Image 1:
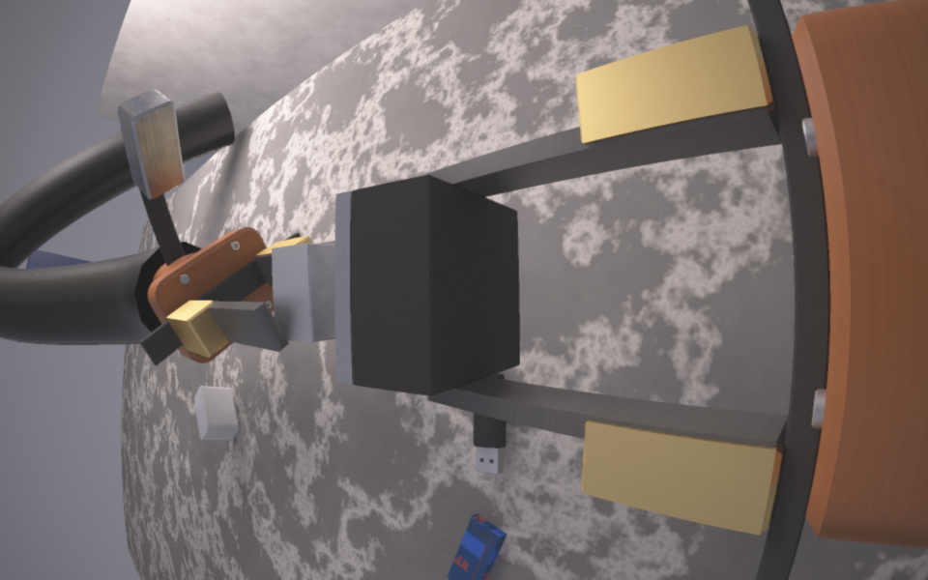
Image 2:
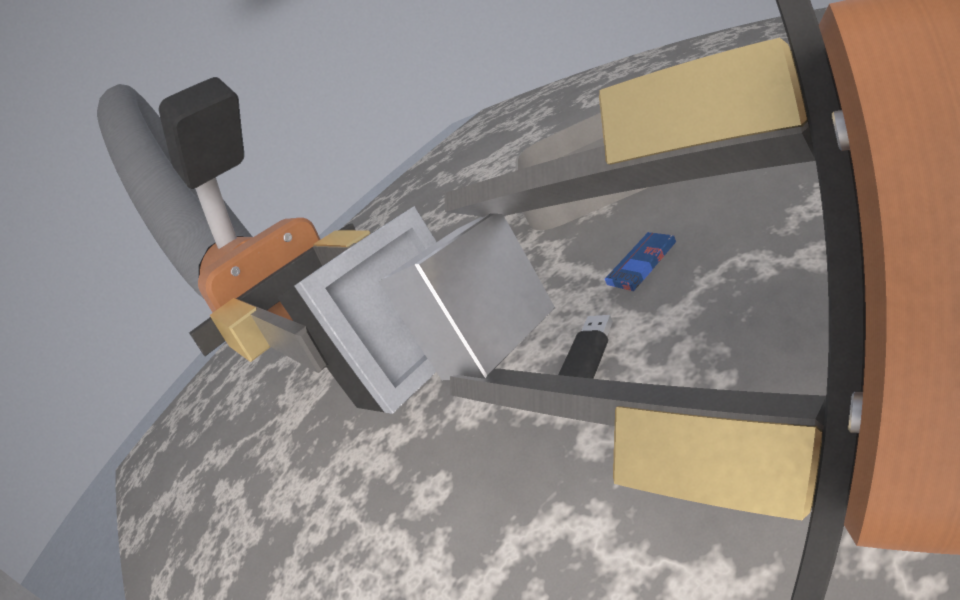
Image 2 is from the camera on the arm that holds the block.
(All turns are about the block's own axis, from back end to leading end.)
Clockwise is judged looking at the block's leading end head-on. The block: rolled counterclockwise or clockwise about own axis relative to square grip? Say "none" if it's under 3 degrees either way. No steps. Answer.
Clockwise
